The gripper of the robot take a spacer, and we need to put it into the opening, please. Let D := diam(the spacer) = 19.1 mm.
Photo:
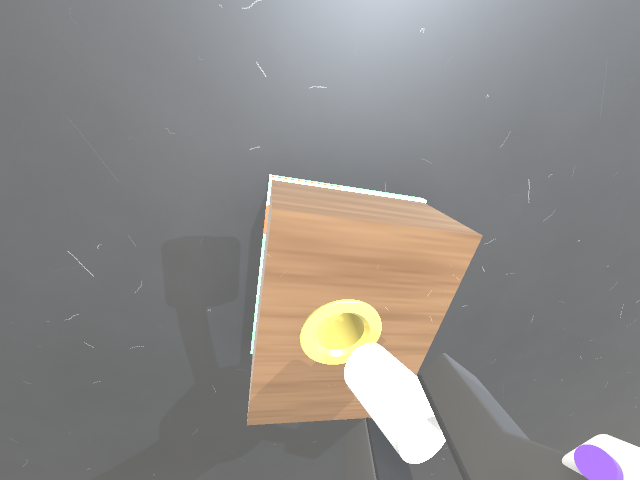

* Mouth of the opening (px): (341, 335)
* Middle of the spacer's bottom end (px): (366, 366)
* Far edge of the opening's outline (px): (347, 351)
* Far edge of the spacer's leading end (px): (373, 384)
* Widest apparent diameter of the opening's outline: 49 px
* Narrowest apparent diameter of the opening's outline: 35 px
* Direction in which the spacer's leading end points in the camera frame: [-0.39, -0.15, 0.91]
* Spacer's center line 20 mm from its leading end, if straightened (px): (387, 422)
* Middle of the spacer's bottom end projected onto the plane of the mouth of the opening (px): (354, 336)
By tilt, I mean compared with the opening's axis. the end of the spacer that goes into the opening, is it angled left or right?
left
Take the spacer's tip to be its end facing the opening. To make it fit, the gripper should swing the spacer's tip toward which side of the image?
Right
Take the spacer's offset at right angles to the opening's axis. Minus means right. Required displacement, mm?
5.1 mm
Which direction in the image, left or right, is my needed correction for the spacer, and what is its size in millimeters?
Left, 5.1 mm
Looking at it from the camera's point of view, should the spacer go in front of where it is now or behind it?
front
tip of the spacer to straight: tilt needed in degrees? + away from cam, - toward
-10.5°
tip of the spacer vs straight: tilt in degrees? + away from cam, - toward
+10.5°
